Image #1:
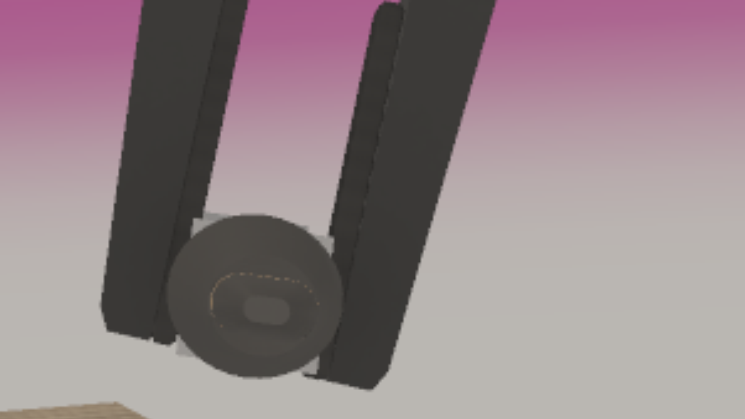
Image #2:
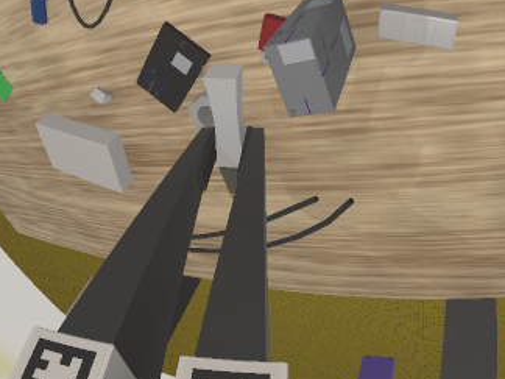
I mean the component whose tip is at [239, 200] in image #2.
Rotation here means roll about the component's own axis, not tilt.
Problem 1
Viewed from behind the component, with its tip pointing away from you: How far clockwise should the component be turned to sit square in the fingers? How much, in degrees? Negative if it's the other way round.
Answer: -5
